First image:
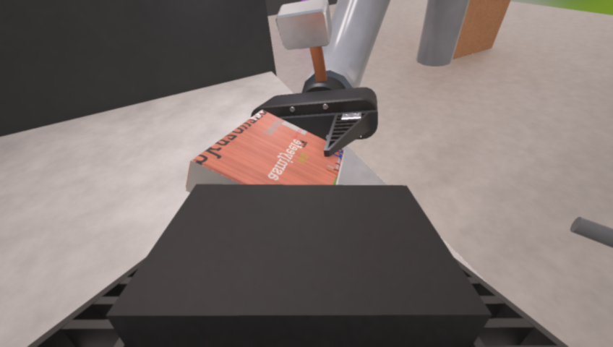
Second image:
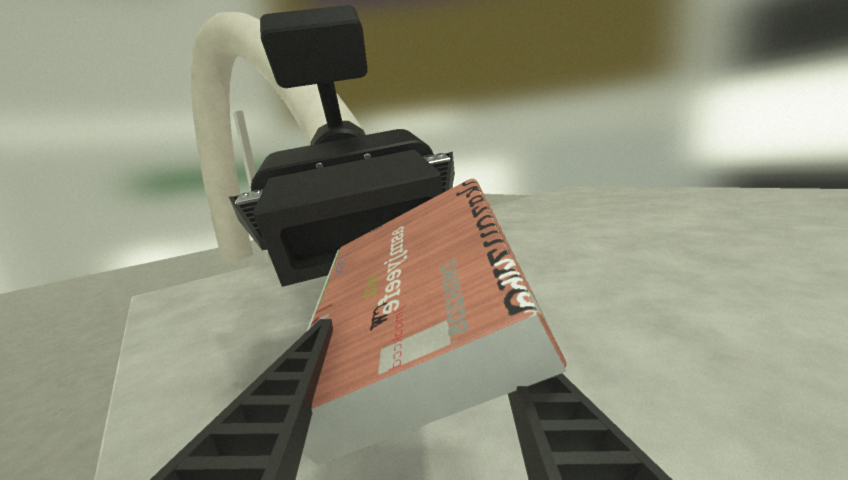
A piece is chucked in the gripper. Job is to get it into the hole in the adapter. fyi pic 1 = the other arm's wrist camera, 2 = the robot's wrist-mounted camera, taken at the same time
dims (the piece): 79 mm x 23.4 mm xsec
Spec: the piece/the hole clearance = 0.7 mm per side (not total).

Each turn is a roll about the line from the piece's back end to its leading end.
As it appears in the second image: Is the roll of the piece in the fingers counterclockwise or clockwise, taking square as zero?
counterclockwise

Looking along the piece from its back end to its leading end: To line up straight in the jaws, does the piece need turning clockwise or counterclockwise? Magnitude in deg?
clockwise, 30 degrees

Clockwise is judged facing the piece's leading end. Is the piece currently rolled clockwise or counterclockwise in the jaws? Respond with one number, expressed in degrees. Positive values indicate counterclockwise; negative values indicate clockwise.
-30
